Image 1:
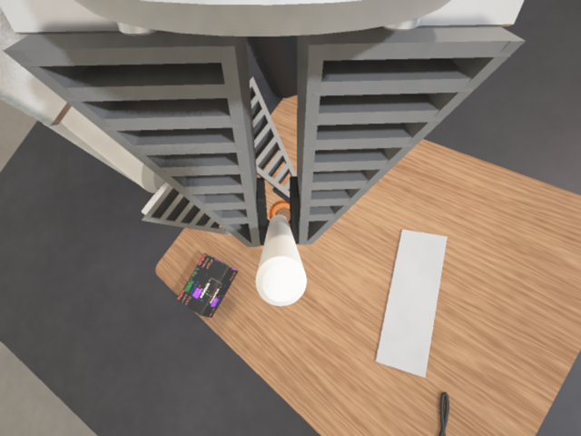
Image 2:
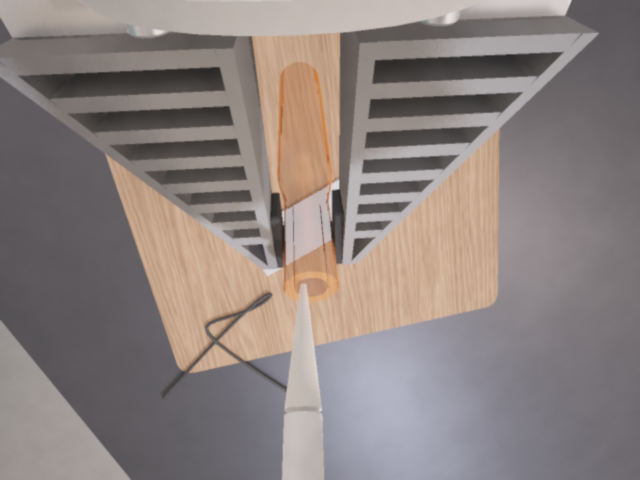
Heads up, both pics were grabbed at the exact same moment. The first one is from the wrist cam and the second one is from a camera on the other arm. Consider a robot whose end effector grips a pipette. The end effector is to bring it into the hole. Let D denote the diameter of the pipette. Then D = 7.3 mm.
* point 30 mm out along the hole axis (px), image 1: (284, 218)
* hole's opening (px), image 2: (311, 287)
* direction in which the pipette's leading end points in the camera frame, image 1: [-0.04, -0.09, 1.00]
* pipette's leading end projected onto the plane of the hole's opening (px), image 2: (303, 284)
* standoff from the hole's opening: 0.2 mm
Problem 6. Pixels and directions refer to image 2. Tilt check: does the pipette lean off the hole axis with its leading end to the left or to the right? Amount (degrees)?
2 degrees right
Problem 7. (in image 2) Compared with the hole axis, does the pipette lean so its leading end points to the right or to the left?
right
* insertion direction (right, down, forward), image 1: [-0.02, -0.03, 1.00]
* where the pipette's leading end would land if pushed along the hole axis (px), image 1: (278, 217)
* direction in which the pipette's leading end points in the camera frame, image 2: [-0.03, -0.79, 0.62]
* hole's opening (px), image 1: (283, 216)
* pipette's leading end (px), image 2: (303, 285)
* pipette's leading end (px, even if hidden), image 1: (278, 217)
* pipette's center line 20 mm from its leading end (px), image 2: (303, 367)
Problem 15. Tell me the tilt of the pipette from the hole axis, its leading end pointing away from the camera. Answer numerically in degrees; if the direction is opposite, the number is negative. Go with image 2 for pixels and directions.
-3
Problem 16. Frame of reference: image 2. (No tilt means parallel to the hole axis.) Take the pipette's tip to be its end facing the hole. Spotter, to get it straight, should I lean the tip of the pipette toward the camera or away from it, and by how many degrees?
Away from the camera, 3°
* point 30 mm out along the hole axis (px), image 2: (318, 418)
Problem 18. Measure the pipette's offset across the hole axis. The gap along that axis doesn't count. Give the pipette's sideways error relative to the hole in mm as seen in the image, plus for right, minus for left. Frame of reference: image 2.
-1.9 mm
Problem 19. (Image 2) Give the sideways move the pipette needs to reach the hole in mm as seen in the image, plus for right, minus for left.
+1.9 mm
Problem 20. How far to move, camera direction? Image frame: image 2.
1.7 mm away from the camera.
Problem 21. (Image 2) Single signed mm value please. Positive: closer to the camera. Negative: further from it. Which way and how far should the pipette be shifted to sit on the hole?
-1.7
